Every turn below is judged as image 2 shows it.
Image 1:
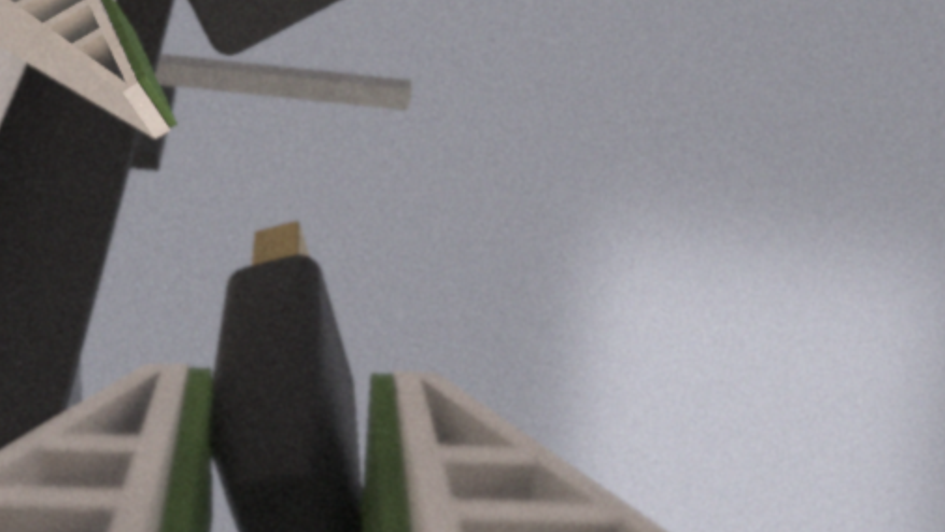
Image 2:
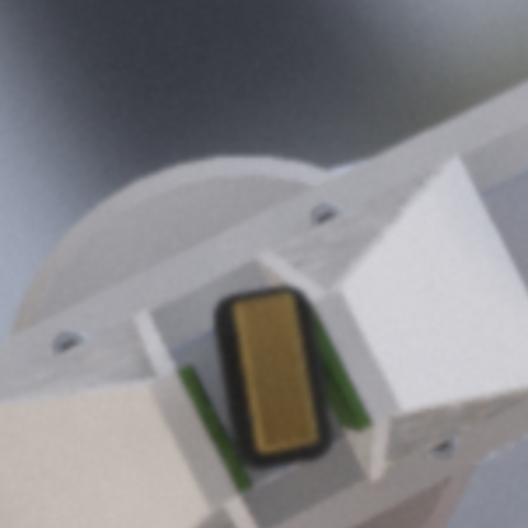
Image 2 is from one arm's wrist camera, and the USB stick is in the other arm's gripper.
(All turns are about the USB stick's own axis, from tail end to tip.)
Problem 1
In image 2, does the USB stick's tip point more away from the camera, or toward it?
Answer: Toward

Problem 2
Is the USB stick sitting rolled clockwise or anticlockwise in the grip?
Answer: Clockwise

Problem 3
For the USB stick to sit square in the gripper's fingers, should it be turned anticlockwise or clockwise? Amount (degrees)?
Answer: Anticlockwise, 17.2°
